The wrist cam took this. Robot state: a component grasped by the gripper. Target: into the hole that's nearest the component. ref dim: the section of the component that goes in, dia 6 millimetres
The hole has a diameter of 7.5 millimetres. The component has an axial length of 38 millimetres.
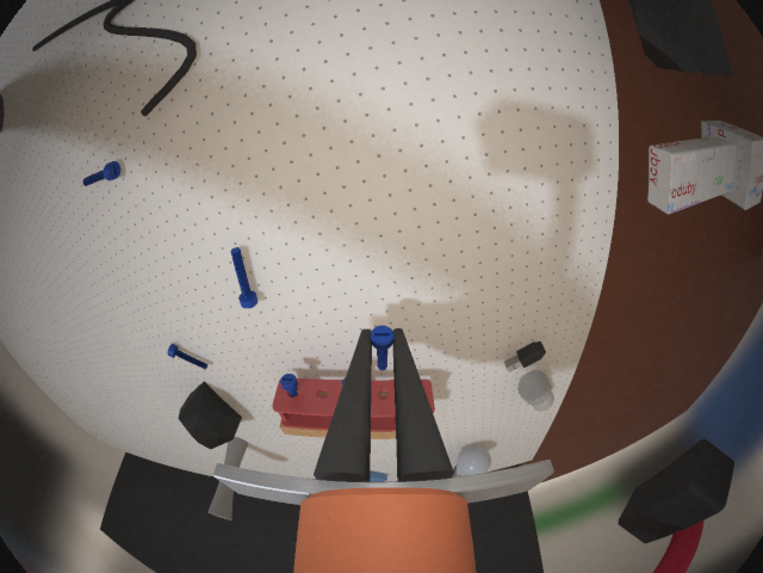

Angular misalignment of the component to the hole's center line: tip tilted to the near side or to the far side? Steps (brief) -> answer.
If it were straight, the component would be seen about 38° from end-on
It's seen about 24° from end-on
Its rear end leans 38 - 24 = 14° to the near side, so its tip points to the far side
=> Far side
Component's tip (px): [382, 366]
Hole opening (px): [383, 394]
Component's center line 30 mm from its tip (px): [382, 342]
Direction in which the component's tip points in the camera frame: [0.01, 0.65, 0.76]
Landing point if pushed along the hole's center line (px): [382, 395]
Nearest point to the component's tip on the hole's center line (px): [383, 364]
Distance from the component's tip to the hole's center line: 1.3 mm
